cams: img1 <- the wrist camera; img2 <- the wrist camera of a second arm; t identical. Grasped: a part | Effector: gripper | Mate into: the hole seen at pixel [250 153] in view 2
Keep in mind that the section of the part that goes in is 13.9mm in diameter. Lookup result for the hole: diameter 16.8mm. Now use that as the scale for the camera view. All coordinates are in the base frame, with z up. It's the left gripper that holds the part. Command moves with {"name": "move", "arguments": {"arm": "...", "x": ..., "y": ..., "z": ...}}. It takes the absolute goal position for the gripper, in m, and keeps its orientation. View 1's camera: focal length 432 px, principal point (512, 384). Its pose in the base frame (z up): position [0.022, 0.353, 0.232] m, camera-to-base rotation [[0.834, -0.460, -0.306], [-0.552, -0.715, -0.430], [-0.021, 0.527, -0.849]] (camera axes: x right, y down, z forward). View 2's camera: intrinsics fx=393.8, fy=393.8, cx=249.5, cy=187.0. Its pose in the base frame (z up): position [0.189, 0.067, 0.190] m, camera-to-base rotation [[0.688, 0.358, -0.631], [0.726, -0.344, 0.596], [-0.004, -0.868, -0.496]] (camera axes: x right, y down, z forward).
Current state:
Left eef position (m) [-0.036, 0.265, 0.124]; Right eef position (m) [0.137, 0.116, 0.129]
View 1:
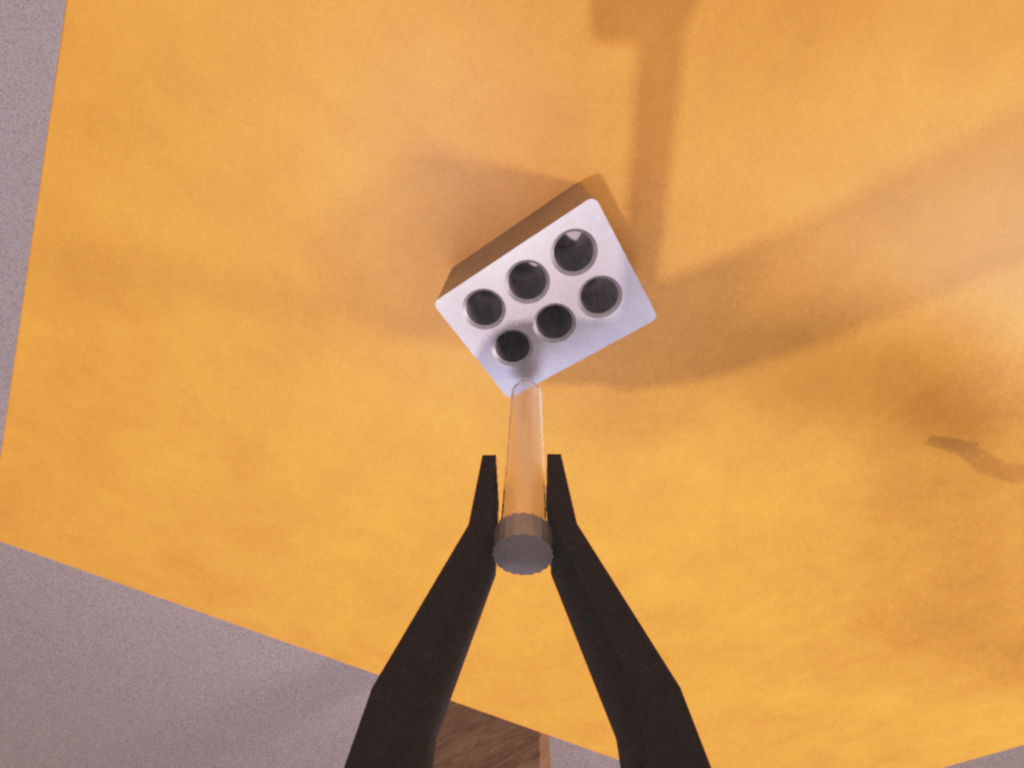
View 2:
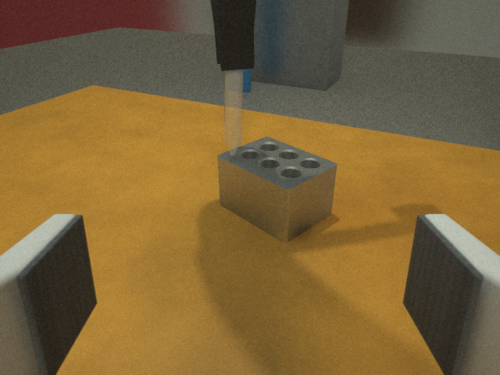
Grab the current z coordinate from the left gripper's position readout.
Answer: 0.124
